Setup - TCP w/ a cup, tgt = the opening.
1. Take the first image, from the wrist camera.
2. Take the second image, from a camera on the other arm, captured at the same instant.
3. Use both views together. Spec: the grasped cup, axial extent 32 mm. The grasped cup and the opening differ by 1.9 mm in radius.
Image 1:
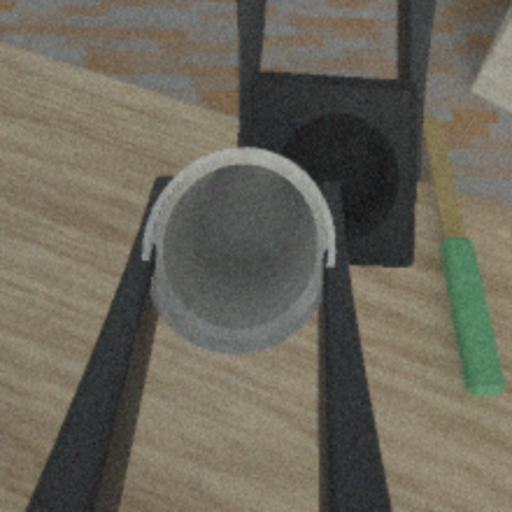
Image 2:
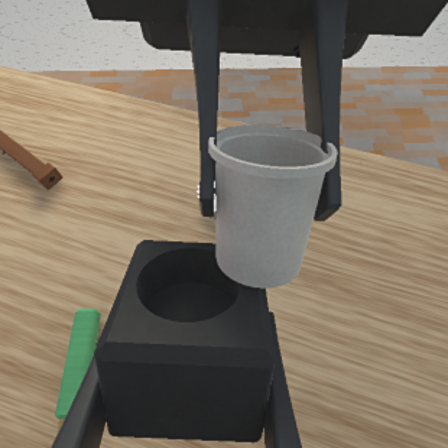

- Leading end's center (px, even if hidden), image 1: (252, 205)
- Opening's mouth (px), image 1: (338, 175)
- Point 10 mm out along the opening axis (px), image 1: (343, 182)
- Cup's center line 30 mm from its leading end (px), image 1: (241, 244)
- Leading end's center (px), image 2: (258, 257)
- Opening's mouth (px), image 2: (189, 280)
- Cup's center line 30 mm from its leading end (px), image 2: (270, 151)
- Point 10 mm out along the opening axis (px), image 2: (189, 247)
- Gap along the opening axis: 3 mm
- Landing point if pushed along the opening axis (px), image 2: (257, 266)
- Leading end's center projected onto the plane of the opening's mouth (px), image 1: (253, 203)
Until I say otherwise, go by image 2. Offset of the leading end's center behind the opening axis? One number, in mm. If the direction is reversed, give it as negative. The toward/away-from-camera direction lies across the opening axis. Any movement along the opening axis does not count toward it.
7
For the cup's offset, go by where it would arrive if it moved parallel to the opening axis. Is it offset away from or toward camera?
Away
